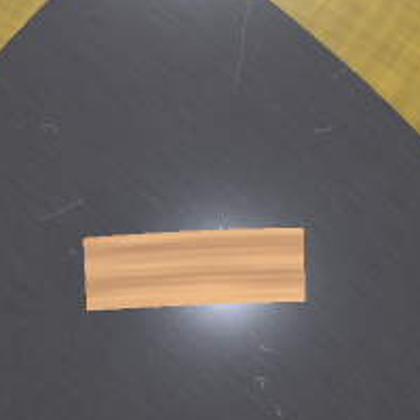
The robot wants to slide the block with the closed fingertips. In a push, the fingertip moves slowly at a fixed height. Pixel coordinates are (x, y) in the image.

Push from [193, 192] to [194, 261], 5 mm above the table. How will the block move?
It slides along with almost no turn.
